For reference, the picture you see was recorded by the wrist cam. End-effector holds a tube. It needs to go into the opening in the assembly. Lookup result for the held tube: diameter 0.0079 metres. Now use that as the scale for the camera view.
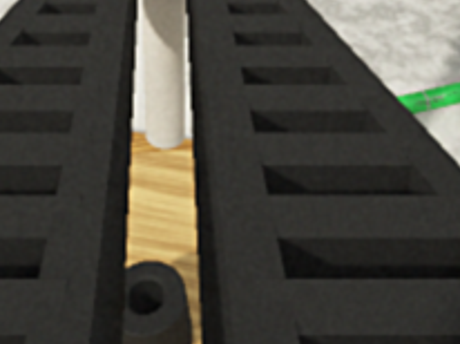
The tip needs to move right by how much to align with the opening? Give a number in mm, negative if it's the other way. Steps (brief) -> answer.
Tip at [165, 134], opening at [145, 295]
Gap along the axis ≈ 39.5 mm
Pushed straight in, it lands at [190, 274]
Its miss has a component of 48.0 px right
Scale that way ≈ 4.64 px/mm
Offset = 48.0 / 4.64 = 10.3 mm
Answer: -10.3
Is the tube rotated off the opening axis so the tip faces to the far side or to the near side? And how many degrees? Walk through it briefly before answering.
Tip at [165, 134]
20 mm back along its center line: [164, 48]
If it were straight, that would be at [151, 51]
The difference has a component of 1.0 px to the far side
At about 3.21 px/mm, that's 1.0 / 3.21 = 0.3 mm
Its top leans asin(0.3 / 20) = 1° that way, so its tip points to the near side
Answer: 1 deg to the near side
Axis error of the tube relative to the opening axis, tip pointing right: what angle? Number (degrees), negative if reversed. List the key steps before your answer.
Tip at [165, 134]
20 mm back along its center line: [164, 48]
If it were straight, that would be at [151, 51]
The difference has a component of 13.4 px right
At about 5.33 px/mm, that's 13.4 / 5.33 = 2.5 mm
Its top leans asin(2.5 / 20) = 7° that way, so its tip points left
Answer: -7
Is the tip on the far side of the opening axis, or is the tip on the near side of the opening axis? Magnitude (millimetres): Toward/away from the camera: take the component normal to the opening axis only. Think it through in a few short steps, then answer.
Tip at [165, 134], opening at [145, 295]
Gap along the axis ≈ 39.5 mm
Pushed straight in, it lands at [190, 274]
Its miss has a component of 9.0 px to the far side
Scale that way ≈ 4.17 px/mm
Offset = 9.0 / 4.17 = 2.2 mm
Answer: 2.2 mm to the far side
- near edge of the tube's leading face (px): [169, 148]
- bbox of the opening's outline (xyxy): [126, 277, 164, 313]
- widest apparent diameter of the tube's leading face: 40 px
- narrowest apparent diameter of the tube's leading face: 27 px
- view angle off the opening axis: 38 deg
